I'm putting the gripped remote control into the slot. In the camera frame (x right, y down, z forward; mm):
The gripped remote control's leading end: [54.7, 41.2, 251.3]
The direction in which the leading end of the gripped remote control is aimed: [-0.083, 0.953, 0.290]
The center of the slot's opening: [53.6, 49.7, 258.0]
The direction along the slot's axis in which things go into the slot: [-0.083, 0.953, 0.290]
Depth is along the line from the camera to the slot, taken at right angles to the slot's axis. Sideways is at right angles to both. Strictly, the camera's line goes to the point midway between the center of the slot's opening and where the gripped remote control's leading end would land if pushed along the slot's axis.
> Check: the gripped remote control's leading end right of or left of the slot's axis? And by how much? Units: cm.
right, 0.13 cm
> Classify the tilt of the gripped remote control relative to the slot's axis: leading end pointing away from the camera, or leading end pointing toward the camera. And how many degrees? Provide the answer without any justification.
0 degrees
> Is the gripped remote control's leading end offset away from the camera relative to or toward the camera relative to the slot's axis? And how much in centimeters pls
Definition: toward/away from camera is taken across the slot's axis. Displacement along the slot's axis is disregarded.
toward, 0.38 cm
